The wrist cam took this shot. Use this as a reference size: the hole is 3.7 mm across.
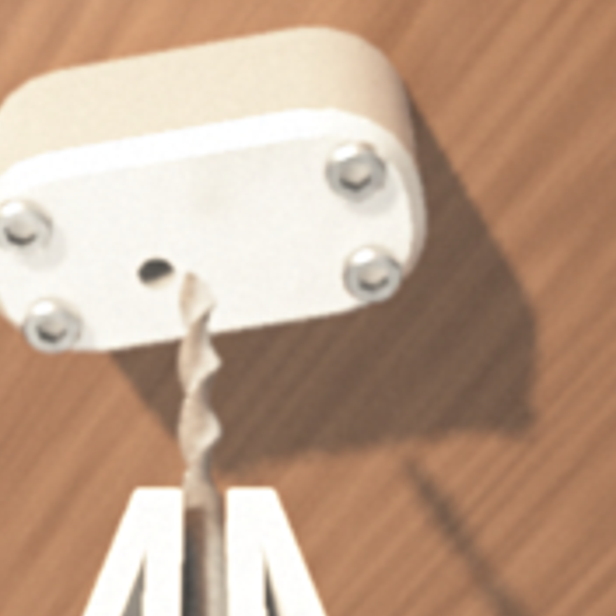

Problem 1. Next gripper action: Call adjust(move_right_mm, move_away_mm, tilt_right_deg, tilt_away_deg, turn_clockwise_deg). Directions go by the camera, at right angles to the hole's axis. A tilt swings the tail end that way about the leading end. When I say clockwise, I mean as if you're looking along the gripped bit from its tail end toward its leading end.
adjust(-3.7, 3.9, -1, -1, 0)
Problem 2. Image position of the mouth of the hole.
[156, 273]
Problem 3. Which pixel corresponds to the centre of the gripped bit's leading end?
[197, 284]
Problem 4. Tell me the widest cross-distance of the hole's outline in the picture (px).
40 px
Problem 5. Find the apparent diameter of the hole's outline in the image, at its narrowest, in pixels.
33 px
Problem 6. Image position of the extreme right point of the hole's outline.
[176, 274]
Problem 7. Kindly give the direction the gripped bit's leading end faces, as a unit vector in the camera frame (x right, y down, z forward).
[-0.02, -0.67, 0.75]
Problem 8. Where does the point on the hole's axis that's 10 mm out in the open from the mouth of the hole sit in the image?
[154, 340]
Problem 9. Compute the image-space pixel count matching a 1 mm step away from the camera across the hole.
9.1
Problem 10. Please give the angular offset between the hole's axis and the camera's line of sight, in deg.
35 degrees
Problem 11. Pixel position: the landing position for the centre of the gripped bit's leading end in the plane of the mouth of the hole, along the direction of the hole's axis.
[198, 238]
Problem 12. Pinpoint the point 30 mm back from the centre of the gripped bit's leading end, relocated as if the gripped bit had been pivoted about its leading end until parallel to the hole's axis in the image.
[196, 518]
